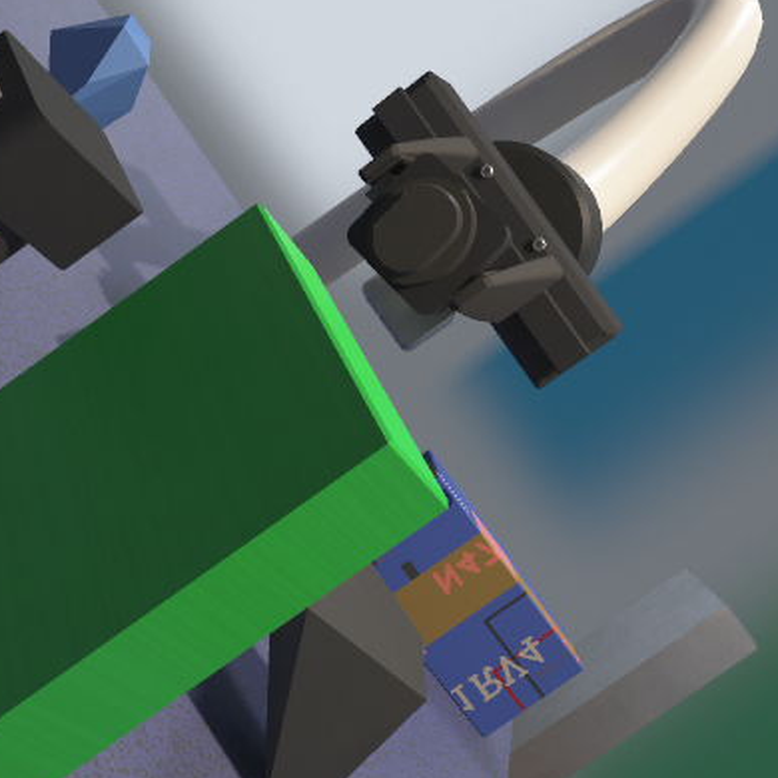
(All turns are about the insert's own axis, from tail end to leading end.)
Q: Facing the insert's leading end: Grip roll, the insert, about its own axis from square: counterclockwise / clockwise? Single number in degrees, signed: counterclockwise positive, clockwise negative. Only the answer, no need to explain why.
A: 9

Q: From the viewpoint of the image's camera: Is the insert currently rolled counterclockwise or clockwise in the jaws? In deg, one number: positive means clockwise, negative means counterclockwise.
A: -9

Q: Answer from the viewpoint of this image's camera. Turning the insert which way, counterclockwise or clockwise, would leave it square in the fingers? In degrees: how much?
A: Clockwise, 9°

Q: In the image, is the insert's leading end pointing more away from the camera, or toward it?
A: Toward

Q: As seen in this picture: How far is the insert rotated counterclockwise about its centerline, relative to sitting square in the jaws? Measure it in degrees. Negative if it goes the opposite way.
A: 9
